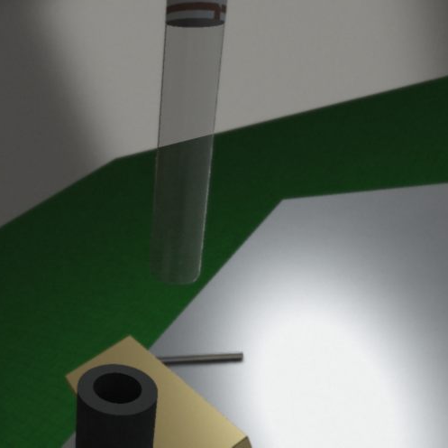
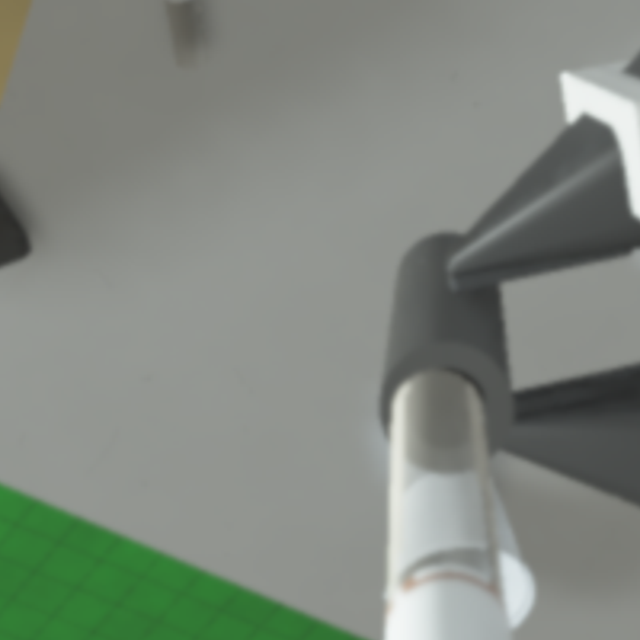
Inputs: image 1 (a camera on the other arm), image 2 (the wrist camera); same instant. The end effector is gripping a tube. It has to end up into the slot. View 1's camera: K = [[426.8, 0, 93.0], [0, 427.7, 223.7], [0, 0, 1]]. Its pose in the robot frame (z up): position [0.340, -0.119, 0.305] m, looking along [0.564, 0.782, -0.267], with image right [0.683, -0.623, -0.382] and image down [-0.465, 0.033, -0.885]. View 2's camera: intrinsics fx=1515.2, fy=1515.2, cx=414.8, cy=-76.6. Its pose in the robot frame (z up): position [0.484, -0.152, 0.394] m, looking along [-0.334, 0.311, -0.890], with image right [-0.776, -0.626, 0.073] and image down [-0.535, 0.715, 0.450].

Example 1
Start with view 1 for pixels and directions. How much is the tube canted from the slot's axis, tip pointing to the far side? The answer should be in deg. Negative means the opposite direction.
+2

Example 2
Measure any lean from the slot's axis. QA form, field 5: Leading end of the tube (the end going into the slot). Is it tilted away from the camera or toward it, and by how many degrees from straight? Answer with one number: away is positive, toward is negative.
2°
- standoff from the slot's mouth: 27.2 mm
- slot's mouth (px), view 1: (117, 387)
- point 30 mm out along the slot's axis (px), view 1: (125, 259)
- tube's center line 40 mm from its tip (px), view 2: (446, 584)
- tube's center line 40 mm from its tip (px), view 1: (191, 64)
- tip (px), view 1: (173, 275)

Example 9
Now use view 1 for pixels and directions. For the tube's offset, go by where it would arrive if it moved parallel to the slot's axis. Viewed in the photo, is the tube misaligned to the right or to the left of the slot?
Right

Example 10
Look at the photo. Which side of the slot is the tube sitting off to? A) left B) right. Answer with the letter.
B
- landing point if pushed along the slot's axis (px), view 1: (163, 391)
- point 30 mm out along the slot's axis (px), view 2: (445, 507)
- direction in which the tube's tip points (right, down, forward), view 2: [0.00, -0.06, 1.00]
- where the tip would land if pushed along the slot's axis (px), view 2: (439, 333)
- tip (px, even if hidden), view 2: (437, 410)
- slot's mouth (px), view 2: (446, 408)

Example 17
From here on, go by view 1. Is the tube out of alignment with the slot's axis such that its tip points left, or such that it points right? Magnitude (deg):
right, 1 degree
